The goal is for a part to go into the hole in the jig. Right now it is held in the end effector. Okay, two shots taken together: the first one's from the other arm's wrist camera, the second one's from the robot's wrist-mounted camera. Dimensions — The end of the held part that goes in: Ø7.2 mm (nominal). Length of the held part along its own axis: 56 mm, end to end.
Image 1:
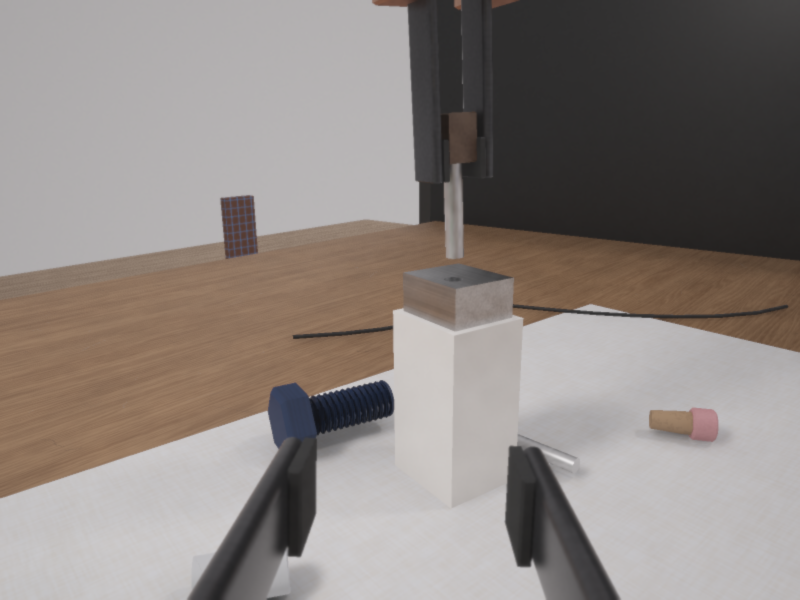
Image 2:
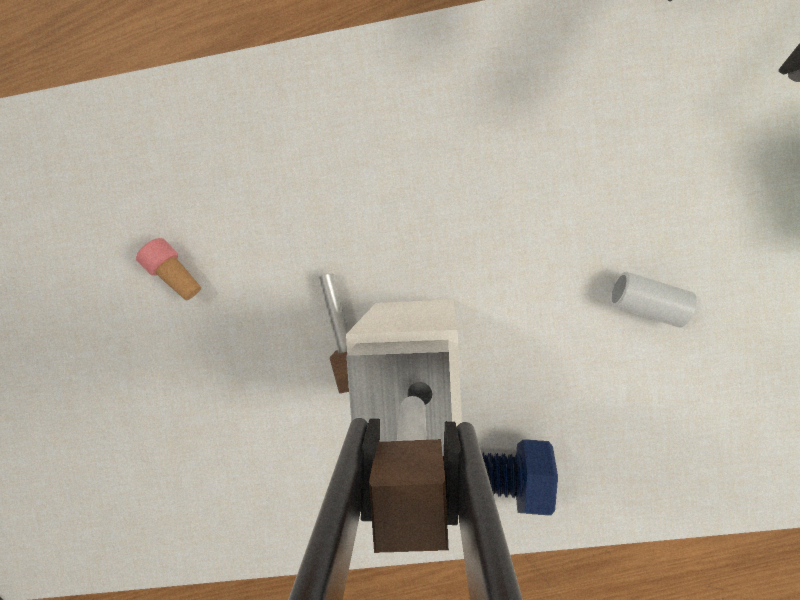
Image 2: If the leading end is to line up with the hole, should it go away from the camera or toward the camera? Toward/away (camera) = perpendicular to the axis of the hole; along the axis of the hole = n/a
toward
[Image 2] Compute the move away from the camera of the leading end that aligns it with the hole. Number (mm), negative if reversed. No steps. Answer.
-1.6
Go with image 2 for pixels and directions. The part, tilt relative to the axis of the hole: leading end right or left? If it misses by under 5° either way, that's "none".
none
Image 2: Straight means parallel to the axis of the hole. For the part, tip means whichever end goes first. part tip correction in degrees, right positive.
3
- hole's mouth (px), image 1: [453, 279]
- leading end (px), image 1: [454, 256]
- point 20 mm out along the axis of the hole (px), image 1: [454, 230]
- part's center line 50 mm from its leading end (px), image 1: [451, 128]
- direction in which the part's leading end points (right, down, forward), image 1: [0.05, 0.96, 0.29]
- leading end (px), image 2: [412, 408]
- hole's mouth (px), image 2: [419, 393]
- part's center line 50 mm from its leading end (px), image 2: [409, 501]
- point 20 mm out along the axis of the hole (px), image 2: [416, 418]
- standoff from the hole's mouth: 8.9 mm
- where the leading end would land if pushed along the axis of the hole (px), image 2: [414, 398]
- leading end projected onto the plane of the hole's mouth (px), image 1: [454, 278]
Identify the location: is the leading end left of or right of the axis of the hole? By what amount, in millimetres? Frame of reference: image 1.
right, 0.5 mm
